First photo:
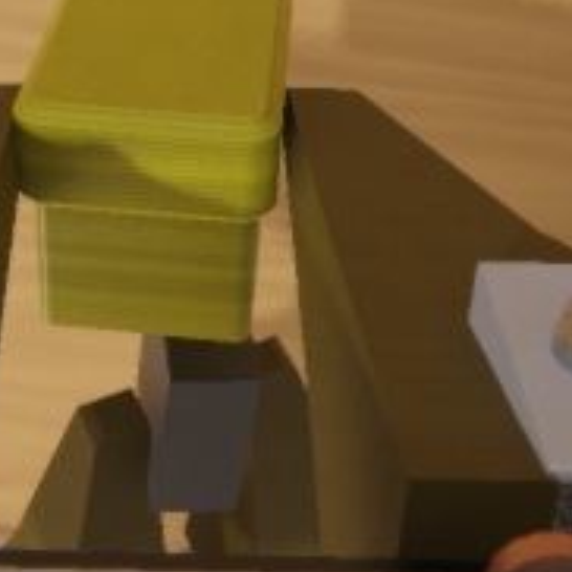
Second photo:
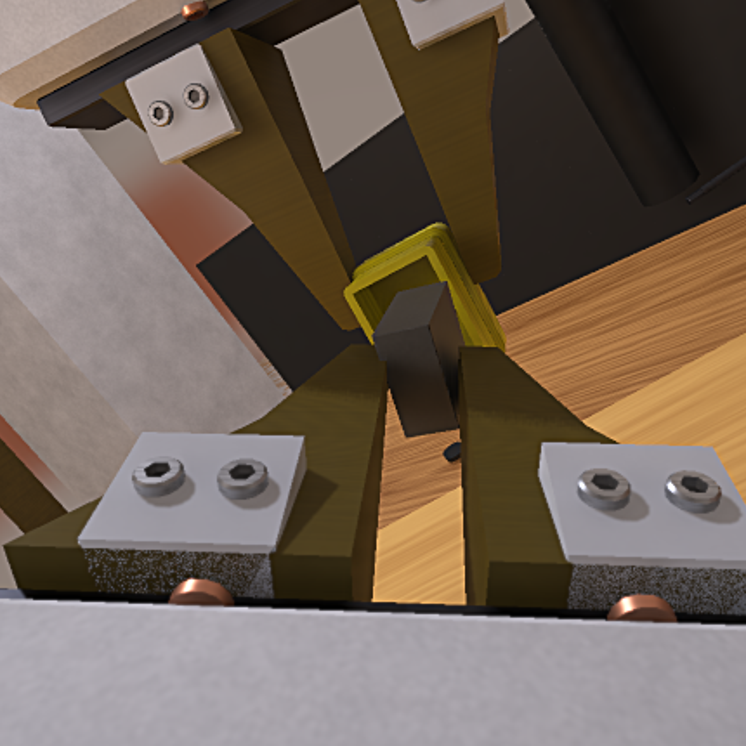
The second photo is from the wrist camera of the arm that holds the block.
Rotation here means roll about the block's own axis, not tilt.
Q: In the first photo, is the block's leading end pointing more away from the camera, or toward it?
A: Toward
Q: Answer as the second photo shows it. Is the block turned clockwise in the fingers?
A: No
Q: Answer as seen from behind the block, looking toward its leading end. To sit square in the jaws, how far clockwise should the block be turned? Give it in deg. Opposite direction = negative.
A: 17.3
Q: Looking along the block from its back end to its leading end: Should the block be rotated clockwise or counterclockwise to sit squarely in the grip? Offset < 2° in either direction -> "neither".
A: Clockwise
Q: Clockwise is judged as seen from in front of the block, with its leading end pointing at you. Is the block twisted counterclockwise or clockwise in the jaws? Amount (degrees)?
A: 17.3° clockwise
